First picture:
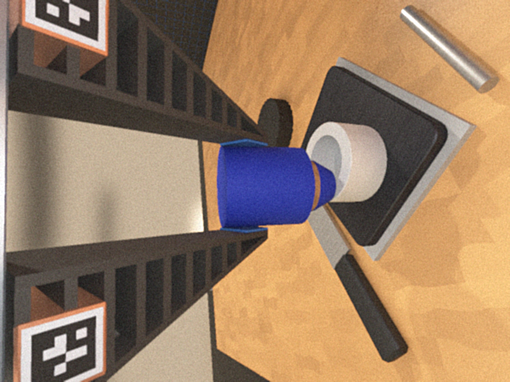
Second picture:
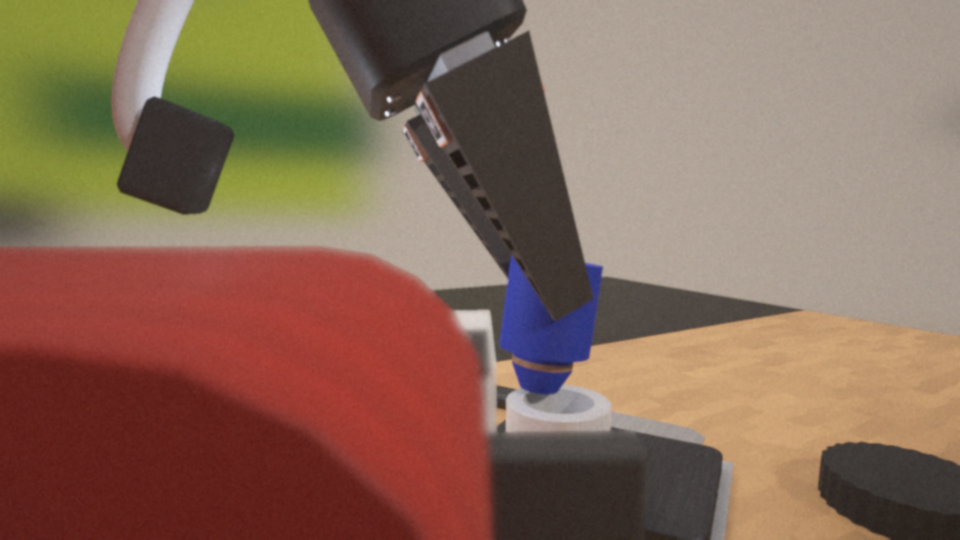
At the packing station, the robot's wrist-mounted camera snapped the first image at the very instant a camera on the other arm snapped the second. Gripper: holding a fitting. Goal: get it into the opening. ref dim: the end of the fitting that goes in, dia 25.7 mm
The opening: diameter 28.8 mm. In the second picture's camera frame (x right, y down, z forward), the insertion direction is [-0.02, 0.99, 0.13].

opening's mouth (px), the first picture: (324, 162)
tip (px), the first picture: (327, 185)
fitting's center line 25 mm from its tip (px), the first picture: (281, 186)
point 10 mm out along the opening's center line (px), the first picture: (308, 161)
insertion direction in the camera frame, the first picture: [0.94, 0.00, 0.35]
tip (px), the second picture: (538, 388)
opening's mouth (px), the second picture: (558, 400)
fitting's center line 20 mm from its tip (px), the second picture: (545, 342)
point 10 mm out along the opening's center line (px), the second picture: (559, 376)
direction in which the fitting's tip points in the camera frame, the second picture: [-0.13, 0.99, 0.09]
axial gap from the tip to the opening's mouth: 1 mm
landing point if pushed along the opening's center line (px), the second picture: (538, 390)
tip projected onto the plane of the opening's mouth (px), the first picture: (329, 185)

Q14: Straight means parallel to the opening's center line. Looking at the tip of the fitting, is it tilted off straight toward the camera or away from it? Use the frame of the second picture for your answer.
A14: Toward

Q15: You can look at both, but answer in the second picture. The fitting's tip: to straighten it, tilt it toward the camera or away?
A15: Away, by 3.2°.

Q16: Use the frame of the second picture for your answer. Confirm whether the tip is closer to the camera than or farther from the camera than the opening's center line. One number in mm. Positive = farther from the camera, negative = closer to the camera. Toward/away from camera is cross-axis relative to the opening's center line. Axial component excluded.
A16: 10

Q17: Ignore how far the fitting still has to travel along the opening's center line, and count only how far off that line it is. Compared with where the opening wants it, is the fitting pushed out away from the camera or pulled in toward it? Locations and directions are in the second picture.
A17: Pushed out

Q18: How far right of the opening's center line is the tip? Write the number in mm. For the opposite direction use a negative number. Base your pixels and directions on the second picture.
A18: -8

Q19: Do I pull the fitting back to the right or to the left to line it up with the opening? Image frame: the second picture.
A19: right

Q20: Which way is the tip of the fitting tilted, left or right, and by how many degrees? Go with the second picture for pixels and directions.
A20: Left, 6.1 degrees

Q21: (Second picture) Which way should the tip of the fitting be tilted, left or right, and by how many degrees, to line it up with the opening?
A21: Right, 6.1 degrees
